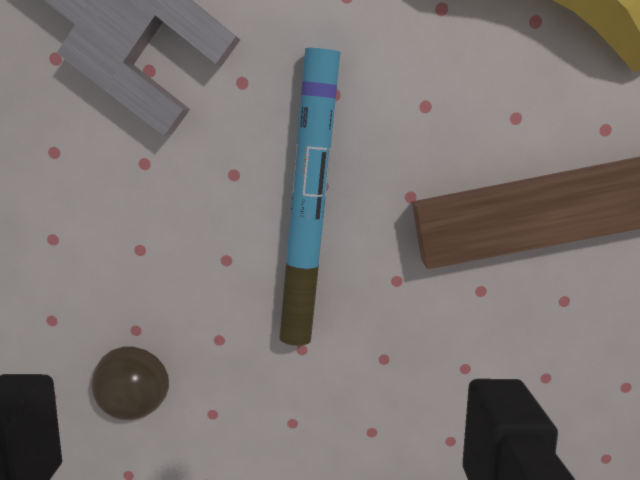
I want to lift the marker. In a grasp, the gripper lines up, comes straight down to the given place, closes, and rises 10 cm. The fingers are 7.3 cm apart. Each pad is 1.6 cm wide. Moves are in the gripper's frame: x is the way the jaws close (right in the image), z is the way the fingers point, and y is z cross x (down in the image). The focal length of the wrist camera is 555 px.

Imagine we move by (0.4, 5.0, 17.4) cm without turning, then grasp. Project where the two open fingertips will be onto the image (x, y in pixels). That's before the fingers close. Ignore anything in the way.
(234, 320) and (378, 321)

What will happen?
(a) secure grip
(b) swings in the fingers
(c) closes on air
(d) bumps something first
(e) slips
a

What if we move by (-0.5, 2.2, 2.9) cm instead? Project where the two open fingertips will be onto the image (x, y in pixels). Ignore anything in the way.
(104, 437) and (408, 440)

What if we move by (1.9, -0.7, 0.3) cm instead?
(166, 377) and (567, 381)

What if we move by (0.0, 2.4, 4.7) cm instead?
(146, 405) and (415, 408)
